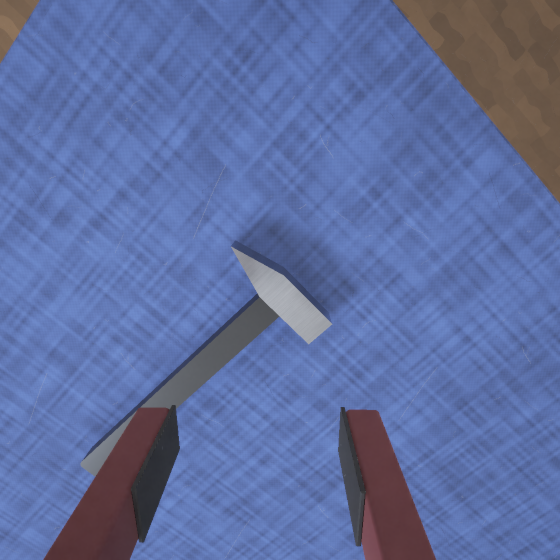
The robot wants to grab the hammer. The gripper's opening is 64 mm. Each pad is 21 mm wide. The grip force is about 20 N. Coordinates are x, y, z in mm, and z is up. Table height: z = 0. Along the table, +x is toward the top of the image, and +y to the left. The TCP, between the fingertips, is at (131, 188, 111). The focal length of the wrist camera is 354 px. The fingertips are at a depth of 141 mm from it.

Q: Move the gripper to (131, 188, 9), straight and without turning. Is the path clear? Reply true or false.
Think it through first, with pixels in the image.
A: Path of the gripper's tip: (258, 428) to (269, 324)
Height above the table: 111 mm to 9 mm
After 91 mm, a finger hits the hammer at (319, 316).
Answer: false
